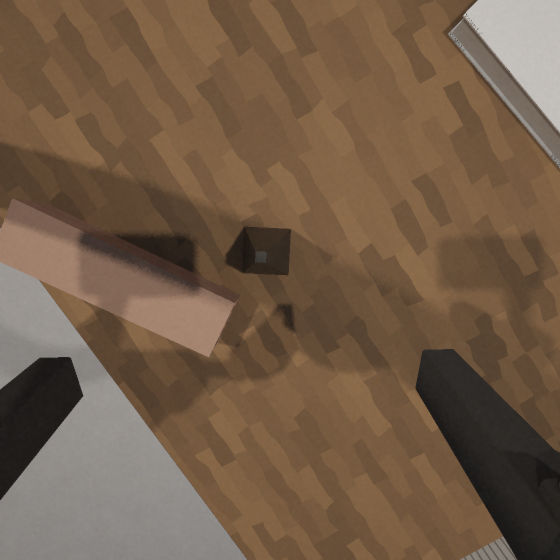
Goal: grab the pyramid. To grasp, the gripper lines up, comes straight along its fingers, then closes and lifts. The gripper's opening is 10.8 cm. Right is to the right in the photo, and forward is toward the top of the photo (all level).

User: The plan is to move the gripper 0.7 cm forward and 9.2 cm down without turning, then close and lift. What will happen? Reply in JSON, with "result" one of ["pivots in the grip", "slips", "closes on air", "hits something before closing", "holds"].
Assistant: {"result": "closes on air"}

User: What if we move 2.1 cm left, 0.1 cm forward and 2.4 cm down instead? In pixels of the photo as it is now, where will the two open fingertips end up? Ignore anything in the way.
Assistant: [62, 348] and [336, 343]

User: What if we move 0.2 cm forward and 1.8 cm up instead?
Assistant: [32, 400] and [450, 391]
